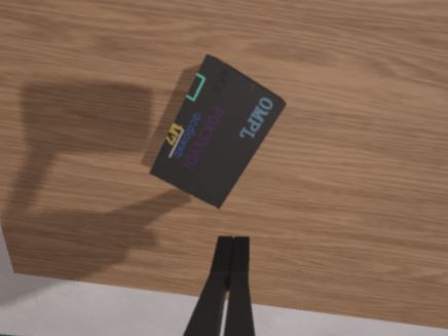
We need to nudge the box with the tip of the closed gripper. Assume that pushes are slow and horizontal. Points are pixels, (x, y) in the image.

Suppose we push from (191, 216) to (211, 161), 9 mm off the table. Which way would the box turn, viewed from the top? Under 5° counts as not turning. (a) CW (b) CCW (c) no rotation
c
